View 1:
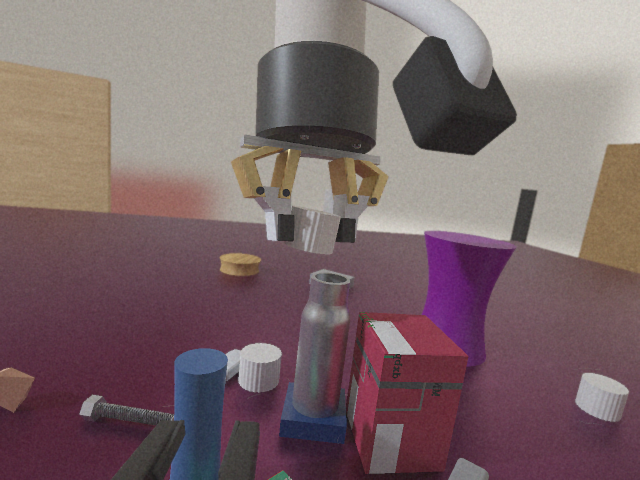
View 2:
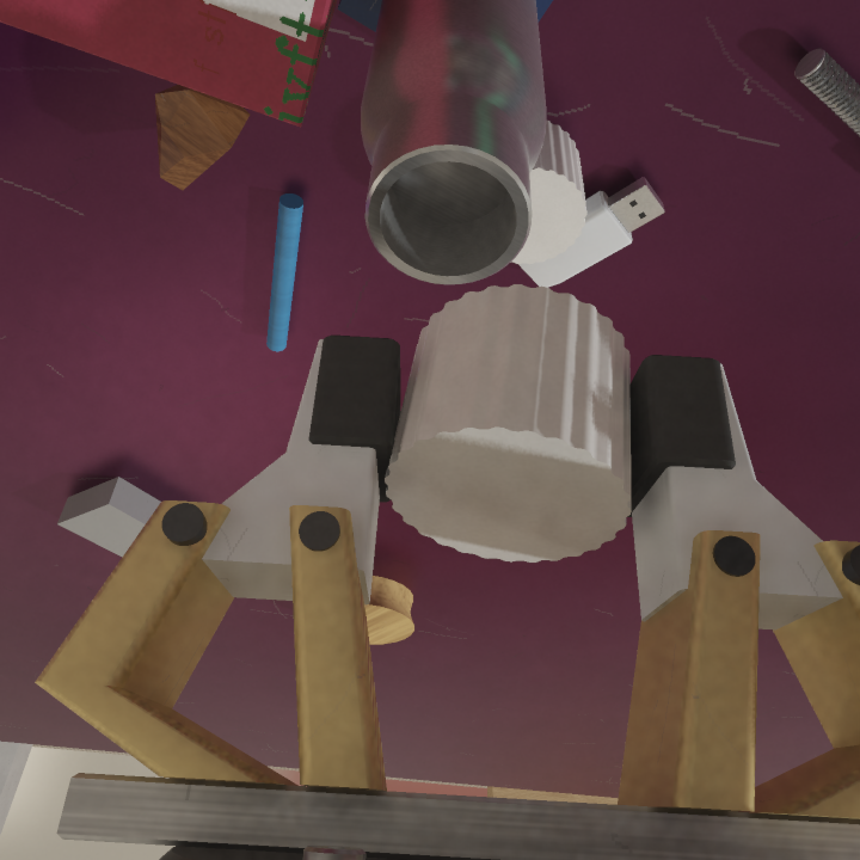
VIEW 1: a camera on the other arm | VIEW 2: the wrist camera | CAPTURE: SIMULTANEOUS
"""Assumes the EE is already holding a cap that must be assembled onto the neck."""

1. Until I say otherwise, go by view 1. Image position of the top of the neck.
[330, 277]
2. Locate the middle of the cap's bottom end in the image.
[308, 247]
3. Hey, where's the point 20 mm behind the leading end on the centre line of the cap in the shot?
[315, 217]
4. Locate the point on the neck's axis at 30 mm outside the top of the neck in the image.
[336, 231]
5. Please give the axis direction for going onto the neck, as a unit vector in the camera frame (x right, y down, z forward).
[-0.12, 0.97, 0.19]
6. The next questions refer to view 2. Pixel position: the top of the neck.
[448, 223]
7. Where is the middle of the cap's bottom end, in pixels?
[520, 366]
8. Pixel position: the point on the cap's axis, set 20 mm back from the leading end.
[507, 478]
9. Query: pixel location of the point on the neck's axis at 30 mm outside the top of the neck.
[440, 375]
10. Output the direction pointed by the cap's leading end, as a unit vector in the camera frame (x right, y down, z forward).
[0.16, -0.78, 0.60]
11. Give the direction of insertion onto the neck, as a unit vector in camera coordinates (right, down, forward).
[0.05, -0.80, 0.60]
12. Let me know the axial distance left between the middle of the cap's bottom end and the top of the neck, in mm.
16.4 mm
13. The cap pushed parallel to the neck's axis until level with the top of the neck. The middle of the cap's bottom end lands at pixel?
[517, 290]
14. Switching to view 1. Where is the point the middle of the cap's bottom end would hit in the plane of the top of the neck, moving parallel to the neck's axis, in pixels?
[305, 272]
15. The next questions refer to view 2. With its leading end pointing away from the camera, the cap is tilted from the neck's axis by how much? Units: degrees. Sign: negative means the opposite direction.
1
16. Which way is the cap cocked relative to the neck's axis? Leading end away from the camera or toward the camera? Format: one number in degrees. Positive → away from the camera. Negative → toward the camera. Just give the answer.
1
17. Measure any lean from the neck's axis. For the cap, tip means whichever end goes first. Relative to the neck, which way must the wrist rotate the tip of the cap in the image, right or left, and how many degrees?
Left, 7 degrees
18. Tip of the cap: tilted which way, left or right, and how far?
7° to the right
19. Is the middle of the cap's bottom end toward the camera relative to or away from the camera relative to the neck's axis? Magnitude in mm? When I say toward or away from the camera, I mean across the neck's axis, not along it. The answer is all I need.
Away, 13.3 mm
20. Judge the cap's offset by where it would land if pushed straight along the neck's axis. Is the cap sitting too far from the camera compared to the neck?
Yes
